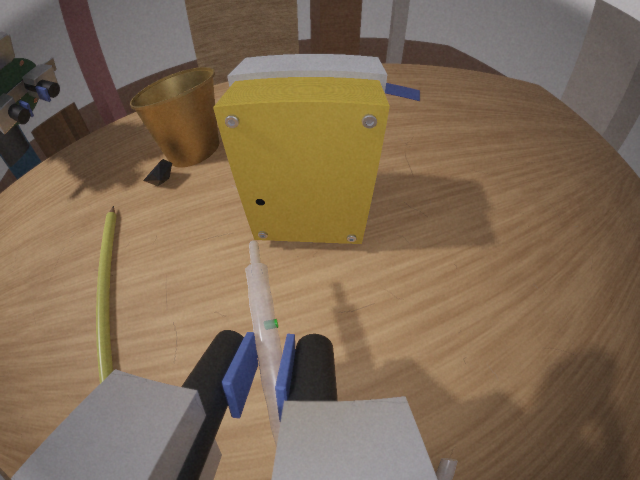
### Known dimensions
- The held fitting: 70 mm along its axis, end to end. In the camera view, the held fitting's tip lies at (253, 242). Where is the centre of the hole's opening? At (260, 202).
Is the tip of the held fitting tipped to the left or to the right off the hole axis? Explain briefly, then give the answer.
Tip at (253, 242)
30 mm back along its center line: (263, 319)
If it were straight, that would be at (237, 320)
The difference has a component of 24.7 px to the right
At about 3.17 px/mm, that's 24.7 / 3.17 = 7.8 mm
Its tail end leans asin(7.8 / 30) = 15° that way, so its tip points to the left
=> Left

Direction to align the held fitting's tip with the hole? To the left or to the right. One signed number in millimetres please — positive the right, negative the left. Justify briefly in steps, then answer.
Tip at (253, 242), hole at (260, 202)
Gap along the axis ≈ 19.5 mm
Pushed straight in, it lands at (262, 203)
Its miss has a component of 2.8 px to the right
Scale that way ≈ 2.4 px/mm
Offset = 2.8 / 2.4 = 1.2 mm
=> -1.2

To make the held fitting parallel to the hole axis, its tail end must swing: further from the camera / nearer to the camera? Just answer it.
Further

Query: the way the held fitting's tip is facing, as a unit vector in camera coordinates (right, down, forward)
[-0.24, -0.79, 0.57]

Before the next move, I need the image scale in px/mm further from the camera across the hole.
1.6

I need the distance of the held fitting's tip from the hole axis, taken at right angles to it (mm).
1.2 mm
